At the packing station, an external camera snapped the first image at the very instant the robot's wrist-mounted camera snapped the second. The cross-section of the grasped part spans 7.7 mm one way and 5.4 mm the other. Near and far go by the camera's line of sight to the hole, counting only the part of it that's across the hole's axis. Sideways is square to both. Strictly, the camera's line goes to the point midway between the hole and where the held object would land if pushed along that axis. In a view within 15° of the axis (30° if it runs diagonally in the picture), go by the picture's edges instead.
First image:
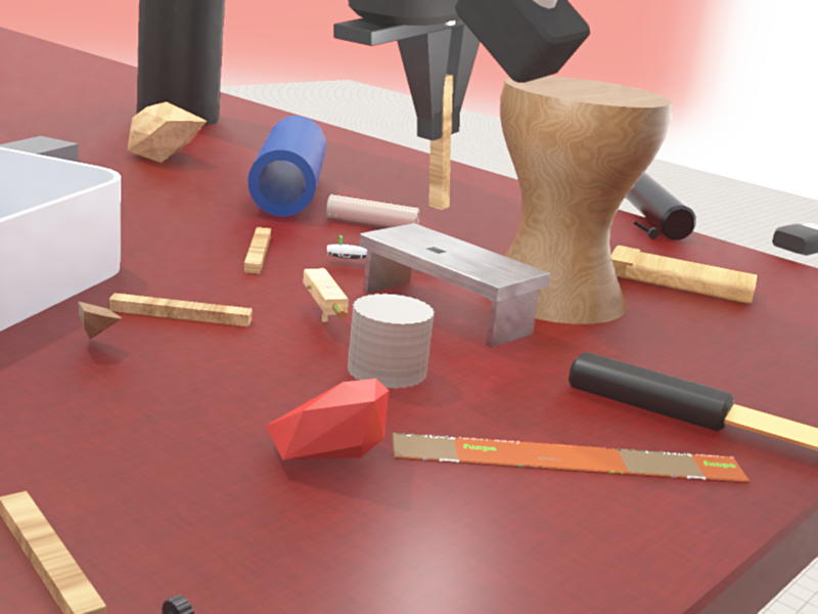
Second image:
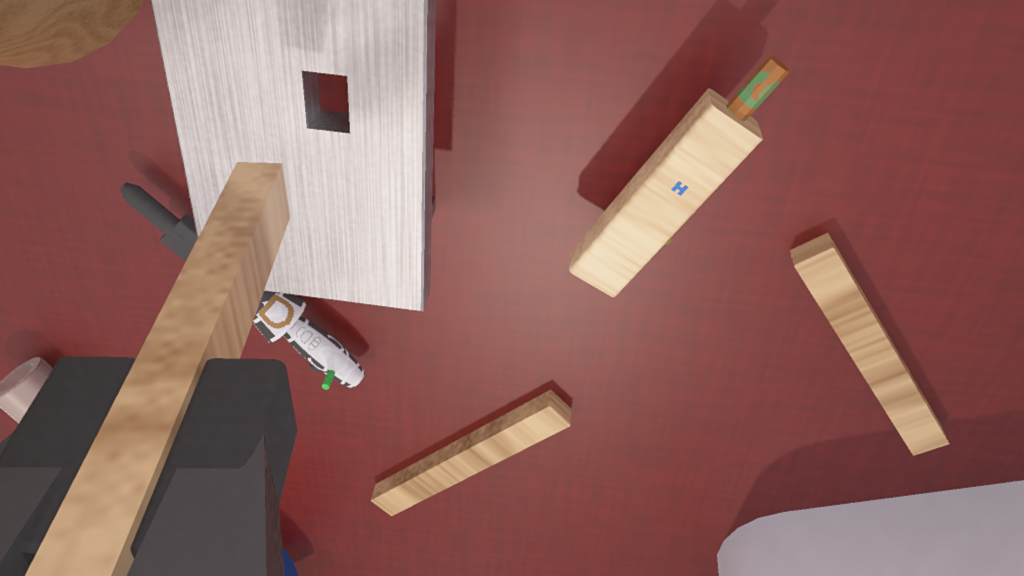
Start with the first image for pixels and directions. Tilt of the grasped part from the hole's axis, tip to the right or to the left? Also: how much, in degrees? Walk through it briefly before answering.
Tip at [439, 206]
30 mm back along its center line: [440, 143]
If it were straight, that would be at [446, 142]
The difference has a component of 6.1 px to the left
At about 2.23 px/mm, that's 6.1 / 2.23 = 2.7 mm
Its back end leans asin(2.7 / 30) = 5° that way, so its tip points to the right
So: right, 5°
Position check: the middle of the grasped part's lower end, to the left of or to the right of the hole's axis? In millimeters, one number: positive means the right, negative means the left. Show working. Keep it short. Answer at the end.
Tip at [439, 206], hole at [436, 250]
Gap along the axis ≈ 20.0 mm
Pushed straight in, it lands at [434, 247]
Its miss has a component of 2.2 px to the left
Scale that way ≈ 2.15 px/mm
Offset = 2.2 / 2.15 = 1.0 mm
So: -1.0
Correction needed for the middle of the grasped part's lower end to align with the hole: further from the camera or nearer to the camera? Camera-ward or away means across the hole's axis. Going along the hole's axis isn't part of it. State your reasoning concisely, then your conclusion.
The first image: tip at [439, 206], hole at [436, 250]
The second image: tip at [264, 189], hole at [326, 102]
Let g be the gap along the axis, d the offset away from the first image's camera, and s the offset to the right in the first image
s ≈ -1.0 mm
In the first image it looks 20.1 mm out along the axis: 0.96 g + 0.3 d = 20.1
In the second image it looks 13.1 mm out along the axis: 0.5 g + 0.83 d - 0.22 s = 13.1
Solving: g = 19.8 mm, d = 3.6 mm
So: nearer
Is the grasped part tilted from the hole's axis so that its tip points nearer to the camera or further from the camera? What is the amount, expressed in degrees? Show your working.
If it were straight, the grasped part would be seen about 75° from end-on
It's seen about 69° from end-on
Its back end leans 75 - 69 = 6° nearer to the camera, so its tip points further from the camera
So: further, 6°
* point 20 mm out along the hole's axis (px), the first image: [441, 208]
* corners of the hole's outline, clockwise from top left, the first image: [424, 248], [433, 246], [447, 251], [438, 253]
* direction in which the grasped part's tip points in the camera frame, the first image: [-0.01, 0.90, 0.44]
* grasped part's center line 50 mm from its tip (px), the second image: [113, 541]
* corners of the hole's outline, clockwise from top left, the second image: [301, 70], [347, 75], [350, 133], [306, 128]
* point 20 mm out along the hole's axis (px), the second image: [277, 170]
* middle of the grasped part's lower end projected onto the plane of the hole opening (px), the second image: [314, 120]
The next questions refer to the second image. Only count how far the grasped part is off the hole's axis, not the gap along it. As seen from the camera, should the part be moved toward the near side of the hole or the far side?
near
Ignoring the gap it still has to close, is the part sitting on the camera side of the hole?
No
